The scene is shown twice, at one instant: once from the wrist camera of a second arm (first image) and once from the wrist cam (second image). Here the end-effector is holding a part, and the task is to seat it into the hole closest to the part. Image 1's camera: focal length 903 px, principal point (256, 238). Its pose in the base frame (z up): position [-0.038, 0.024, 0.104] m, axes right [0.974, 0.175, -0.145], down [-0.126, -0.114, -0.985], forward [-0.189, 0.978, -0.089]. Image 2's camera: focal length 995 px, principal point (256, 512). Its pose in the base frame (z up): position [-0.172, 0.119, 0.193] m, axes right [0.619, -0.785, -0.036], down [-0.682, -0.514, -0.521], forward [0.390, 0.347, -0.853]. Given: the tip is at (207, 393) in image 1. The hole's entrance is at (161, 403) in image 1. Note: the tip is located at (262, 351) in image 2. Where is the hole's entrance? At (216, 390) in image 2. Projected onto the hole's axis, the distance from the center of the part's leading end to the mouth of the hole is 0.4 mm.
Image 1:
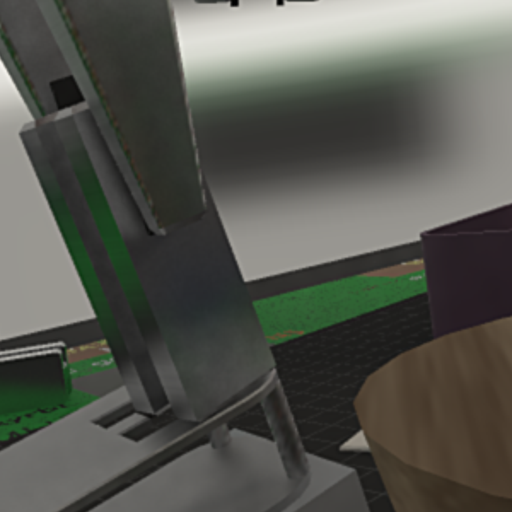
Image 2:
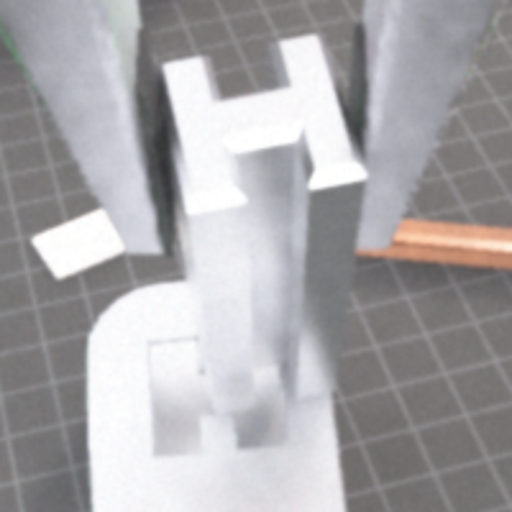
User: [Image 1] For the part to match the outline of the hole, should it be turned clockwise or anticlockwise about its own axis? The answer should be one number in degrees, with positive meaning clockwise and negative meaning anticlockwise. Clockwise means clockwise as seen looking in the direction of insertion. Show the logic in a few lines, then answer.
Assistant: Across its tip, its midline runs from (171, 417) to (240, 370)
Matched to the hole, that would run from (168, 417) to (244, 371)
So it's rolled about 8° anticlockwise
Final answer: 8

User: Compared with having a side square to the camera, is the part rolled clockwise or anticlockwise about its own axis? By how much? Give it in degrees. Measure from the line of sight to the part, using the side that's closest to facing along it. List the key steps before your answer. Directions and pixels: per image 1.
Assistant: Across its tip, its midline runs from (171, 417) to (240, 370)
Square to the camera, that would run from (163, 411) to (250, 375)
So it's rolled about 31° anticlockwise
Final answer: 31° anticlockwise

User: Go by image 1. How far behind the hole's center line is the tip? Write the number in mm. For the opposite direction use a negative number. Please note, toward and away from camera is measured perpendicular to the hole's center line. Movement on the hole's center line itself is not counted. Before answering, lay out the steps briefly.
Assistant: Image 1: tip at (207, 393), hole at (161, 403)
Image 2: tip at (262, 351), hole at (216, 390)
Let g be the gap along the axis, d the offset away from image 1's camera, and s the offset to the right in image 1
s ≈ 9.3 mm
In image 1 it looks -1.5 mm out along the axis: 0.95 g + 0.33 d - 0.01 s = -1.5
In image 2 it looks 8.9 mm across the axis (right is positive): -0.91 d + 0.42 s = 8.9
Solving: g = 0.4 mm, d = -5.5 mm
Final answer: -5.5

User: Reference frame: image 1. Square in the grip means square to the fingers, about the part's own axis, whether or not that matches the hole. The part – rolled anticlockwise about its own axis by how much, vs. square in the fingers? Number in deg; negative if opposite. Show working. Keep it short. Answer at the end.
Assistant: Across its tip, its midline runs from (171, 417) to (240, 370)
Square in the fingers, that would run from (166, 416) to (246, 371)
So it's rolled about 12° anticlockwise
Final answer: 12

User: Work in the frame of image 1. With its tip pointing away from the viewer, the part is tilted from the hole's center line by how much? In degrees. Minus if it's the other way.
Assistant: 1

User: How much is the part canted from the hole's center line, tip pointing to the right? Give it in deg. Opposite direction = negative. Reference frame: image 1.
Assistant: 2

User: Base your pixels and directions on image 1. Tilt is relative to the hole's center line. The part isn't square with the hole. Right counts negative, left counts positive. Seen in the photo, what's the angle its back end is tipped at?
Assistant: 2°
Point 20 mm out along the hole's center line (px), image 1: (126, 313)
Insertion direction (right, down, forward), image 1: [0.32, 0.93, 0.20]
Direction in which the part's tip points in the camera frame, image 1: [0.34, 0.92, 0.21]
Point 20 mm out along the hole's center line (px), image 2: (208, 332)
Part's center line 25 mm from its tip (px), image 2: (261, 276)
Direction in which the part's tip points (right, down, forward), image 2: [0.02, 0.30, 0.95]
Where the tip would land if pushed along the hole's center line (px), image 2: (262, 353)
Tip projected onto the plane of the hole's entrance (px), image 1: (208, 395)

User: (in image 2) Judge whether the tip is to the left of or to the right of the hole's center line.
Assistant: Right

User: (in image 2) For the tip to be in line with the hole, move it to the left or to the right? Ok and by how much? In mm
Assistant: 8.6 mm left
